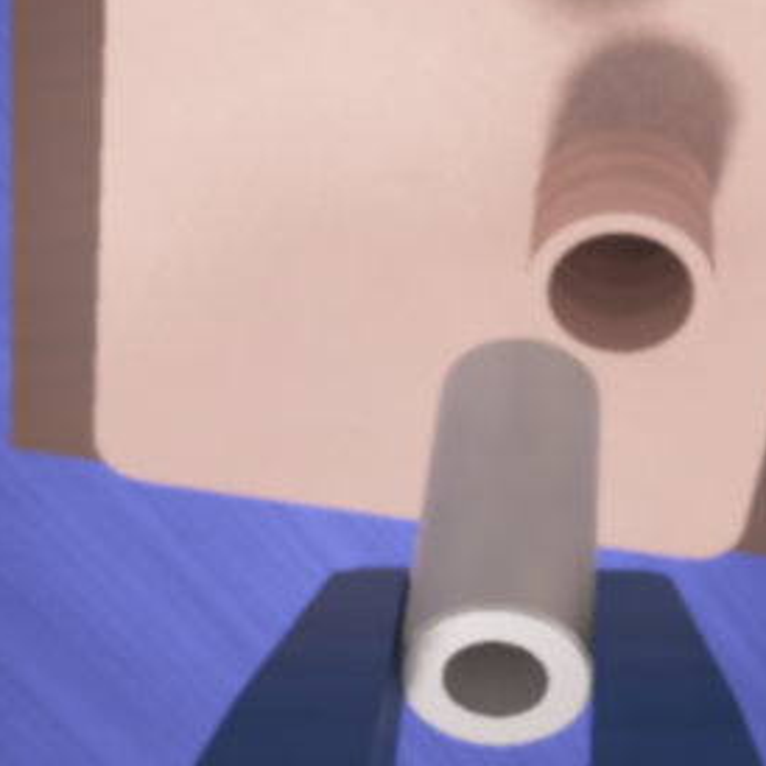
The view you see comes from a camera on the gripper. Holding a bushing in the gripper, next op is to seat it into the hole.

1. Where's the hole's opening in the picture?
[620, 293]
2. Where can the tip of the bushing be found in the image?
[519, 403]
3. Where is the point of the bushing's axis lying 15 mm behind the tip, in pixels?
[506, 556]
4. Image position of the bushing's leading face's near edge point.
[523, 337]
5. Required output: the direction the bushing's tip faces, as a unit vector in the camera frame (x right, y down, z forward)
[0.02, -0.49, 0.87]
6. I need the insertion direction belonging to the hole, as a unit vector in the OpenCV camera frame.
[0.03, -0.50, 0.87]
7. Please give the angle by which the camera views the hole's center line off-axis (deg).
35
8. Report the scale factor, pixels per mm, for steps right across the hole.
12.8
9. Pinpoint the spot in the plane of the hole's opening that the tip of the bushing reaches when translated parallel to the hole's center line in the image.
[535, 262]
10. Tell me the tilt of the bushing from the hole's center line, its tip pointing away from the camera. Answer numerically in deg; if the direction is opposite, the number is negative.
0
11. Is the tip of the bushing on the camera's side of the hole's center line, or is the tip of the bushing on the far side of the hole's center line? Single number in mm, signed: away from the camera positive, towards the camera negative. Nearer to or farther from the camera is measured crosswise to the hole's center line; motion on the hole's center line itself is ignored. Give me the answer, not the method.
-2
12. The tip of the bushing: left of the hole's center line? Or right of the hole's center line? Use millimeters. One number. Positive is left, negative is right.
+7
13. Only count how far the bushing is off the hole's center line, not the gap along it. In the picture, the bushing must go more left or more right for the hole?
More right
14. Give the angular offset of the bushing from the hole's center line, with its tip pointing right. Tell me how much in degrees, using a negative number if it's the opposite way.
-1
